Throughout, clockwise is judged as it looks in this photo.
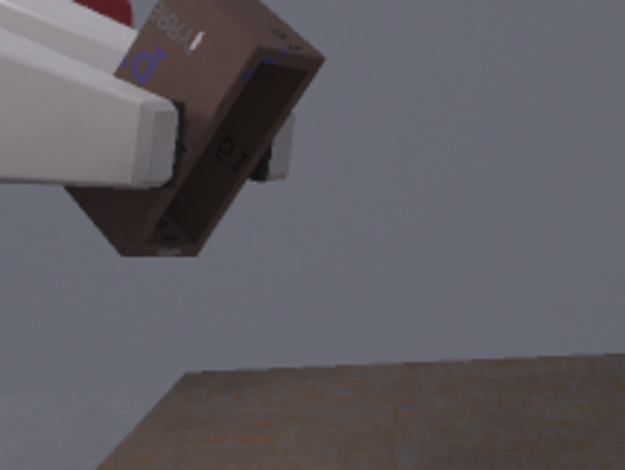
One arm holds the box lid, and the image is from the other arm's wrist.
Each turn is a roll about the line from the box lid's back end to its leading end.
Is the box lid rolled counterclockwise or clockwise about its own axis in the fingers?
Clockwise
